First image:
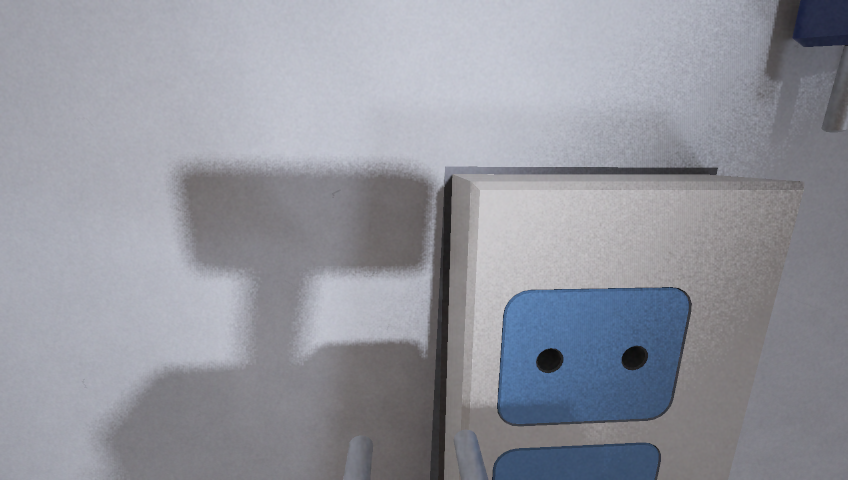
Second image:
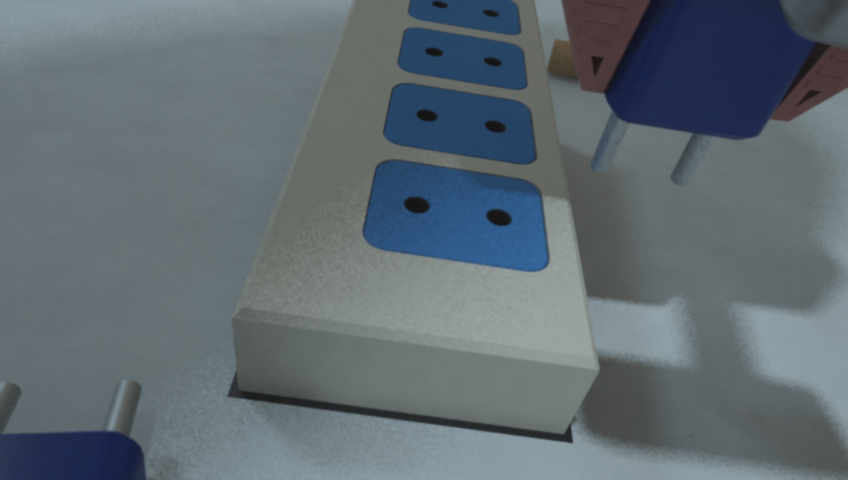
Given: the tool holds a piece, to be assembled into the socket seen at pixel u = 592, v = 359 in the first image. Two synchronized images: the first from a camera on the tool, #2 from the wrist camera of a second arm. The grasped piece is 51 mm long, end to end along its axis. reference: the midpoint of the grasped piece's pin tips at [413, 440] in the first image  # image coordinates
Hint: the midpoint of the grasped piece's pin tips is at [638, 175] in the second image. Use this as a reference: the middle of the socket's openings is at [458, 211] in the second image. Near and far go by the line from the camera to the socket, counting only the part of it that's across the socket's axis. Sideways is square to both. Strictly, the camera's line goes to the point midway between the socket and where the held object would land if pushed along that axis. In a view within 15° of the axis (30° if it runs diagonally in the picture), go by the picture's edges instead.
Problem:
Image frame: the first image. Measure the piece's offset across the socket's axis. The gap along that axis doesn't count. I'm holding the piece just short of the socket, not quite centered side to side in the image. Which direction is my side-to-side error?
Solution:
Leftward.
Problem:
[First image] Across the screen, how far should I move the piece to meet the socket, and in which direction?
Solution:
39 mm to the right
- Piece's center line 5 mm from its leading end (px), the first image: [414, 462]
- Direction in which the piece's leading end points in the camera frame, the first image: [-0.05, -0.24, 0.97]
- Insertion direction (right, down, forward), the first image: [-0.07, -0.24, 0.97]
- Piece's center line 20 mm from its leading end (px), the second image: [675, 98]
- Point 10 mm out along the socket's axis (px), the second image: [466, 176]
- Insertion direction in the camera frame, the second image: [-0.14, 0.73, 0.66]
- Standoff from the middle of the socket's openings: 12 mm
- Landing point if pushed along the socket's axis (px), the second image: [620, 214]
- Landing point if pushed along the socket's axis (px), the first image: [410, 398]
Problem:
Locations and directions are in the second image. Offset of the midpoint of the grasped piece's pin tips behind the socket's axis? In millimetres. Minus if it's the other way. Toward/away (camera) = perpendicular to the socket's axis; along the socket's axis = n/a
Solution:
19
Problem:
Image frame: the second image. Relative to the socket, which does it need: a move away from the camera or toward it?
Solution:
toward
